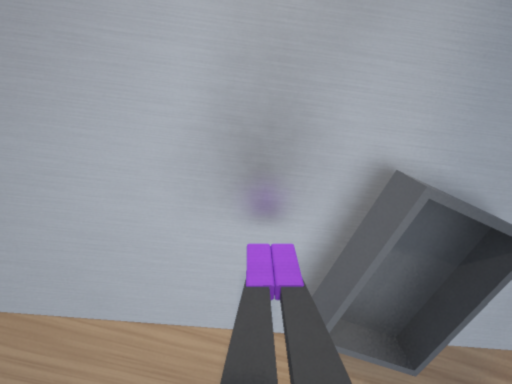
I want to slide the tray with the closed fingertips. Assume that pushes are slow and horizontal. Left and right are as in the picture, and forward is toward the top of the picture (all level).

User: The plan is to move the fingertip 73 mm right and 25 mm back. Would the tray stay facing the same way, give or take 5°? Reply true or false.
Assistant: true
